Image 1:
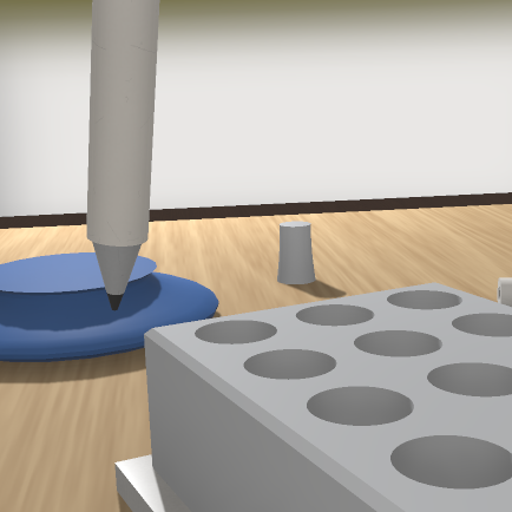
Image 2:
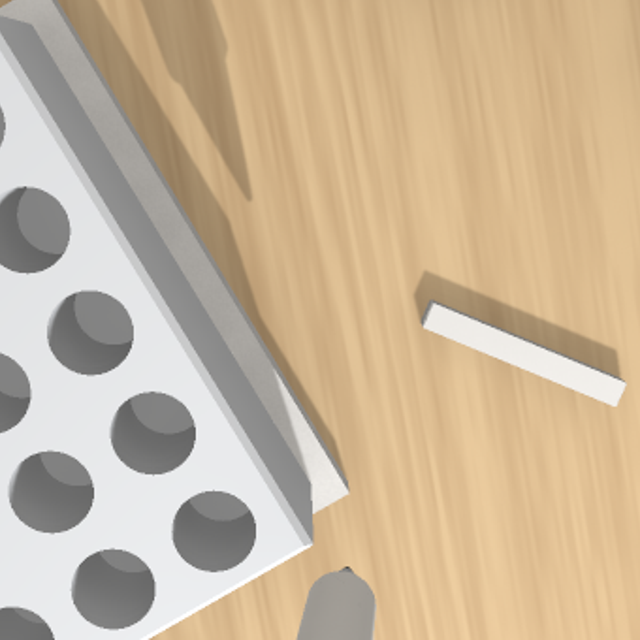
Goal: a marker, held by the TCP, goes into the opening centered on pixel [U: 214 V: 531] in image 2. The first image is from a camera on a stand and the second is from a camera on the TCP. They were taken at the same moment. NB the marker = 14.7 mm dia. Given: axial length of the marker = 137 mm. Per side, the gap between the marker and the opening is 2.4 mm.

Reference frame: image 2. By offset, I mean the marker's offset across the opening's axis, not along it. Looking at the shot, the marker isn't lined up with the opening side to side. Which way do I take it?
Left

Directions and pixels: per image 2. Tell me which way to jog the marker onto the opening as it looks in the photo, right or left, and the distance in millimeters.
Left, 31.1 millimeters

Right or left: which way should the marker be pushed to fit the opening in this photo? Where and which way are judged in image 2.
It should be pushed to the left.

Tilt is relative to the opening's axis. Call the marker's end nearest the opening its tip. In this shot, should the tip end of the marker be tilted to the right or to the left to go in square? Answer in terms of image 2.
It should be tilted to the left.

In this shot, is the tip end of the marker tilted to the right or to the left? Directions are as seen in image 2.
It's tilted to the right.

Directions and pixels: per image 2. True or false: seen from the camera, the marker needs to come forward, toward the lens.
True

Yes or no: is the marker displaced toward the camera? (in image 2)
No

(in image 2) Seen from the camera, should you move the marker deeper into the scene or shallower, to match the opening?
Shallower

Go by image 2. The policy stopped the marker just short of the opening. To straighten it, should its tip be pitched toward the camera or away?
Its tip should be pitched toward the camera.

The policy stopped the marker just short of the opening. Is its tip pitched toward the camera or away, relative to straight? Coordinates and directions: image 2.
Its tip is pitched away from the camera.

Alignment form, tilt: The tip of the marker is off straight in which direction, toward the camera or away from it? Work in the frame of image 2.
The tip is off straight by 5° away from the camera.
